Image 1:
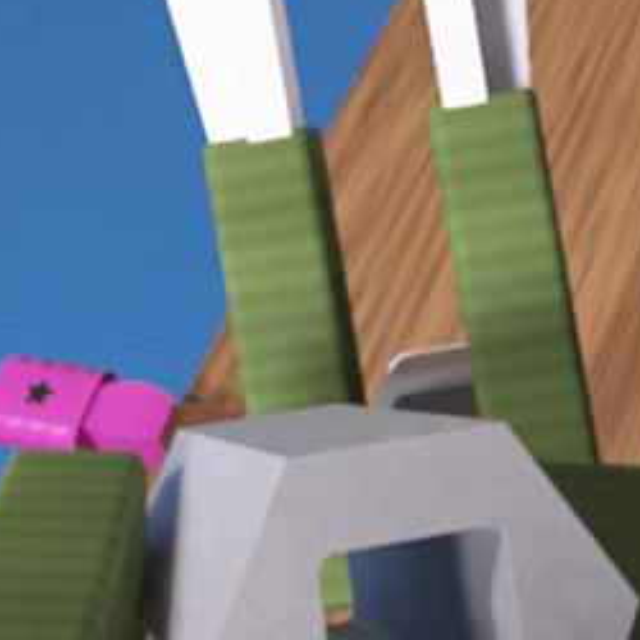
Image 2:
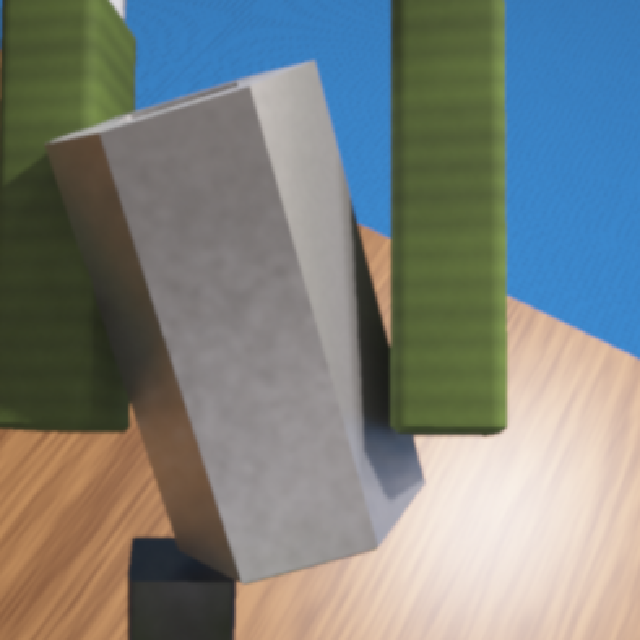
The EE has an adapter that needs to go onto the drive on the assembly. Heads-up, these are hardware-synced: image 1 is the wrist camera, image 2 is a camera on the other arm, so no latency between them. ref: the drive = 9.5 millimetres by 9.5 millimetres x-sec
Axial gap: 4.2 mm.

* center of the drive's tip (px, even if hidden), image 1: (430, 536)
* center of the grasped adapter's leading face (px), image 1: (276, 559)
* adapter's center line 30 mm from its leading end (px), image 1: (387, 620)
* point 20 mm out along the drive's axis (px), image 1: (423, 589)
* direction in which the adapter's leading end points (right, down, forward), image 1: [-0.23, 0.17, 0.96]
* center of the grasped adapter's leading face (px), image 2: (301, 519)
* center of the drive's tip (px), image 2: (182, 558)
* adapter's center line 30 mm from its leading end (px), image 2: (205, 194)
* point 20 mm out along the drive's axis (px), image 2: (185, 343)
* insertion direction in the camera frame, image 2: [-0.02, 0.97, 0.26]
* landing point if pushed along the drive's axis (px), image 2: (299, 563)
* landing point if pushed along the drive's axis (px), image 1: (282, 549)
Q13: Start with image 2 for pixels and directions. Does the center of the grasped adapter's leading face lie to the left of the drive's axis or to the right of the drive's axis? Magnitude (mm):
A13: right, 10.6 mm
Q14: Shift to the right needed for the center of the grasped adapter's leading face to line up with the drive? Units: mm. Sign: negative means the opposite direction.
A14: -10.6
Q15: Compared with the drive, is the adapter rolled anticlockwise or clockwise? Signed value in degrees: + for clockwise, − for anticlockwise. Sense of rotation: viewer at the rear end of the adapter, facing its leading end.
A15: +1
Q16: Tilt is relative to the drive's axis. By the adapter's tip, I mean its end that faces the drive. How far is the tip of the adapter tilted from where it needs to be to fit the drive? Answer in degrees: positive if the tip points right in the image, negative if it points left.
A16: +18°
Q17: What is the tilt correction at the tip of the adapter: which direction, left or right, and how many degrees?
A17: Left, 18°
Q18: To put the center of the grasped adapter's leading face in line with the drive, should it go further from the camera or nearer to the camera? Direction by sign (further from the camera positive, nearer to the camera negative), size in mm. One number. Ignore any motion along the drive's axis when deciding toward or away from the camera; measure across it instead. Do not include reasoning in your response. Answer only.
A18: +0.2
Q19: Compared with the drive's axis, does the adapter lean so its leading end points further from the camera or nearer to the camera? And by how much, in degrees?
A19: further, 1 degree
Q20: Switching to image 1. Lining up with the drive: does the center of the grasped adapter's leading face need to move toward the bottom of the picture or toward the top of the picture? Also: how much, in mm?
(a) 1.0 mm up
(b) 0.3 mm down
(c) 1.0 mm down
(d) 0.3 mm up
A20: a
